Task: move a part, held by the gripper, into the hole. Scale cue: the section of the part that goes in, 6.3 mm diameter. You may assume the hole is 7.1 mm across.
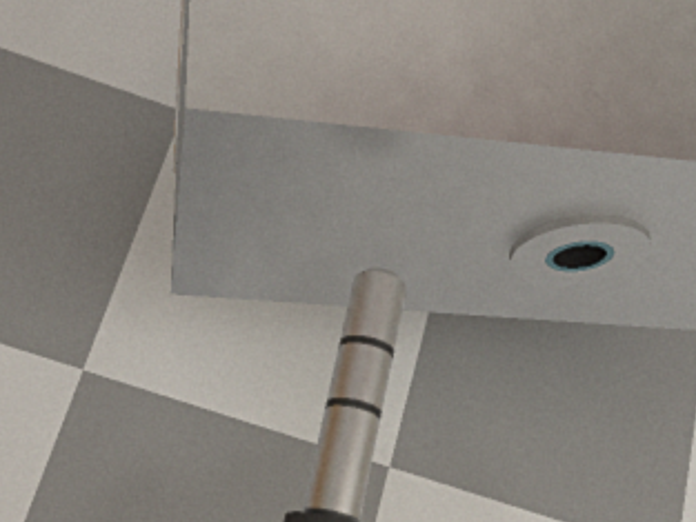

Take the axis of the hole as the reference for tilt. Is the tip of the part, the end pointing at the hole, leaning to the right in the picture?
Yes
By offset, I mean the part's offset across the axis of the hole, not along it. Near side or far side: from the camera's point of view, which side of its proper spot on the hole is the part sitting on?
Near side
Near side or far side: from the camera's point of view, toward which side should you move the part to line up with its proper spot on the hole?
Far side
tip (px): (381, 276)
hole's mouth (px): (579, 256)
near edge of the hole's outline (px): (581, 244)
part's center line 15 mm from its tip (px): (356, 395)
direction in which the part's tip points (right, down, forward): [0.21, -0.93, 0.29]
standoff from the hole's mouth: 9.2 mm
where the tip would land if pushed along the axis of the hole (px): (379, 207)
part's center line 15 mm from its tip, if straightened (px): (385, 397)
